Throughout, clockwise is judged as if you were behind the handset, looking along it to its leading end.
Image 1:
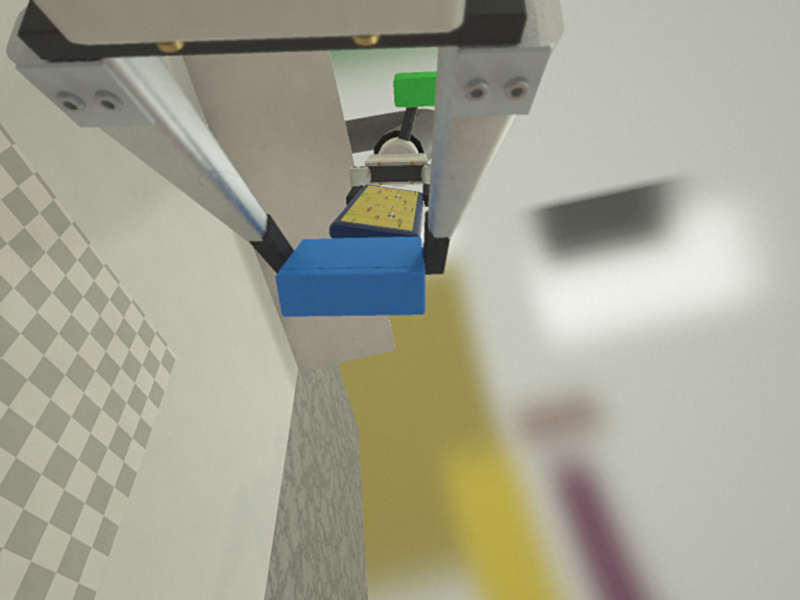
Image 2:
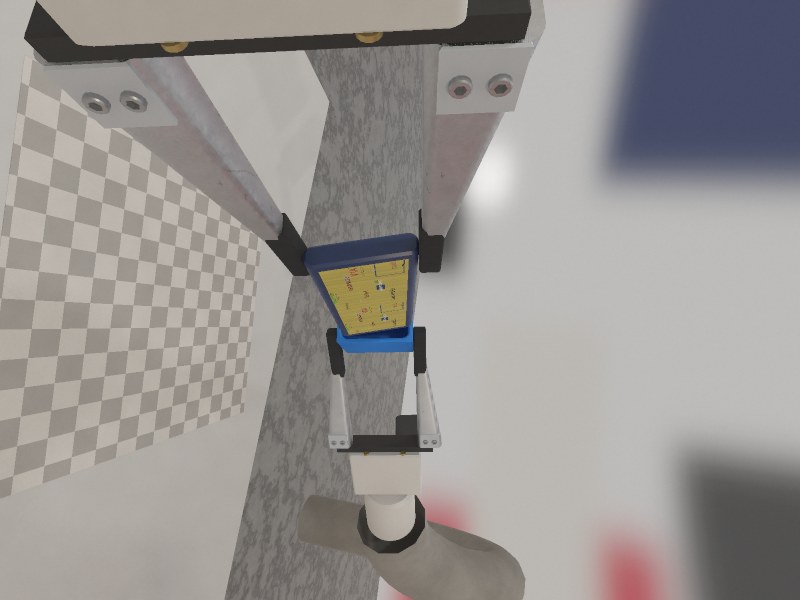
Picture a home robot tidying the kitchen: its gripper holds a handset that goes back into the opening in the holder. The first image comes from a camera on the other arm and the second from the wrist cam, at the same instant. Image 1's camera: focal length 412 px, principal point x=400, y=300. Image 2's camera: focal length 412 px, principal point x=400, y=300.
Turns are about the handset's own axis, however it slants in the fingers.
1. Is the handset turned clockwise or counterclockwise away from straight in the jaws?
Counterclockwise
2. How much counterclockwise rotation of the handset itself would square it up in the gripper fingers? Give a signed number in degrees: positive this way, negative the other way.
-9
